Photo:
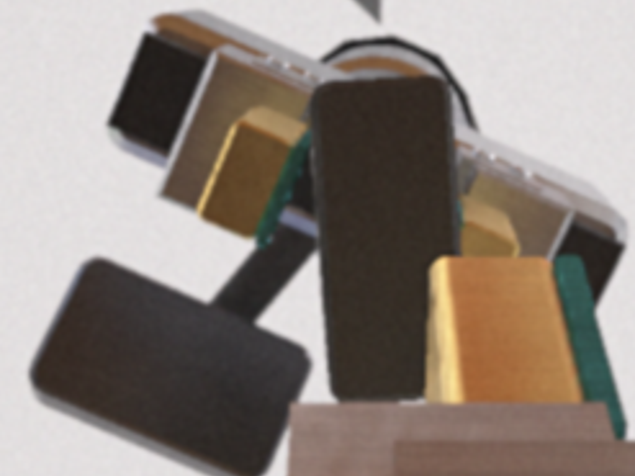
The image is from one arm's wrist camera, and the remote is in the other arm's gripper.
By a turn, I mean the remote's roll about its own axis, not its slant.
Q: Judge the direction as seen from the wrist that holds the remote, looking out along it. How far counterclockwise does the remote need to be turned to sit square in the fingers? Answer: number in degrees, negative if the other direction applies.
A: +27
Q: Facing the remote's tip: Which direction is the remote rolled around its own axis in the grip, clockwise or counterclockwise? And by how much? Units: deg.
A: Counterclockwise, 27 degrees
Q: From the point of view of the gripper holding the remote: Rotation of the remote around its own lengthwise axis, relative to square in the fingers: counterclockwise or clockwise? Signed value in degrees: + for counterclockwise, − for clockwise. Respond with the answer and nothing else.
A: -27
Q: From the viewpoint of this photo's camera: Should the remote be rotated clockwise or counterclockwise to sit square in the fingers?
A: Clockwise
